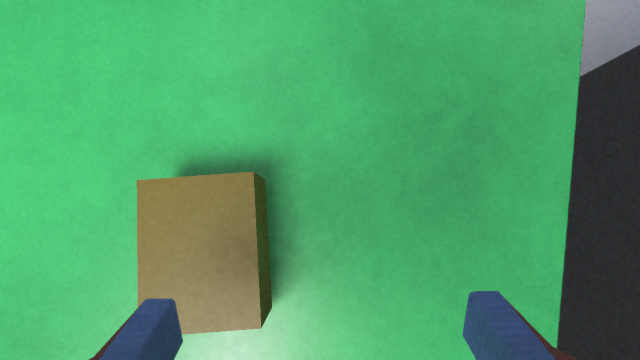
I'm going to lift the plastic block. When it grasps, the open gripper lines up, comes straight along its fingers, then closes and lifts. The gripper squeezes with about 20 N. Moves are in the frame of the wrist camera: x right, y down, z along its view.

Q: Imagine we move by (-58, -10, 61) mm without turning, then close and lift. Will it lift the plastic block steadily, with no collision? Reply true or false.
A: true

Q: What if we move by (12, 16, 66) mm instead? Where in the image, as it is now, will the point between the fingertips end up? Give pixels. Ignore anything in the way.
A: (343, 293)

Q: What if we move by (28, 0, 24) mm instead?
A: (394, 290)

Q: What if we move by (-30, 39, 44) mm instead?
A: (255, 359)

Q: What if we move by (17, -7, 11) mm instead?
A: (370, 284)

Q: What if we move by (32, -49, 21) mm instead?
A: (406, 164)

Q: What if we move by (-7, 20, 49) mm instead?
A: (307, 313)

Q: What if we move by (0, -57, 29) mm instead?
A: (321, 147)

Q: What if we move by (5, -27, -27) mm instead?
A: (345, 251)
